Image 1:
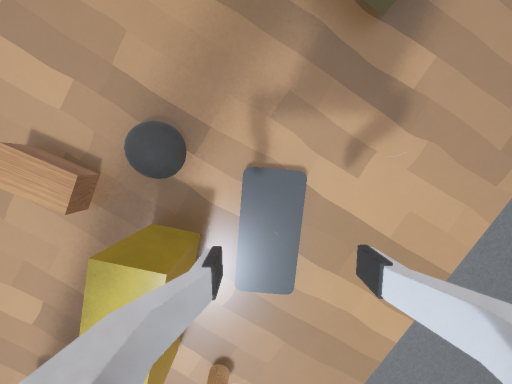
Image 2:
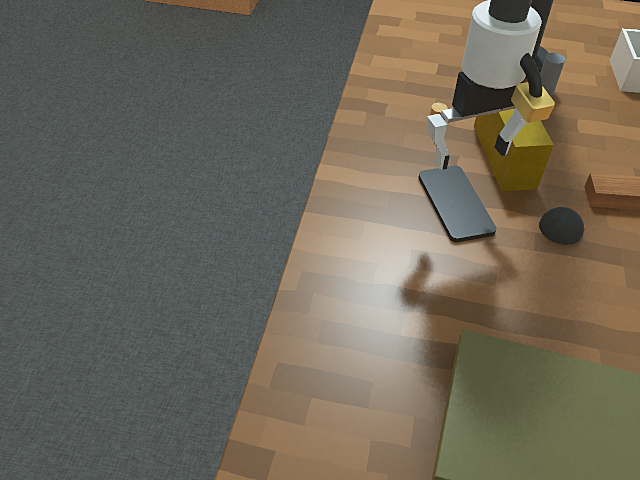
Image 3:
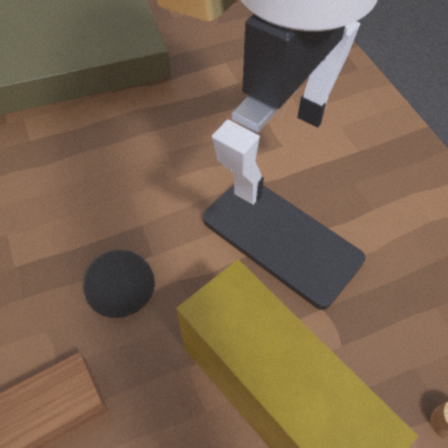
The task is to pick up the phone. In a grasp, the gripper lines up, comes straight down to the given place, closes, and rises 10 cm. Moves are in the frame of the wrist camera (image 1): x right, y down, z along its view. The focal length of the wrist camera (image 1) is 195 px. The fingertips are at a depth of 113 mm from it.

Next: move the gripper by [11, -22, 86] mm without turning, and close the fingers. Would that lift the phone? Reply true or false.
false

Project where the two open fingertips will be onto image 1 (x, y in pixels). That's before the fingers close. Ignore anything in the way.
[247, 209] and [323, 208]

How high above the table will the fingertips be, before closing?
10 mm

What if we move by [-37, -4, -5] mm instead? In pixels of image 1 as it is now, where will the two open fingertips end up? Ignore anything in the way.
[154, 256] and [293, 255]

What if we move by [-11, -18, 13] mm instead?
[209, 226] and [329, 224]

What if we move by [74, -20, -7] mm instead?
[357, 228] and [501, 226]

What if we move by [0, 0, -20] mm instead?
[215, 275] and [377, 274]

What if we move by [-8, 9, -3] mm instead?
[207, 278] and [344, 277]

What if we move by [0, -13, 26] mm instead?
[228, 230] and [337, 229]
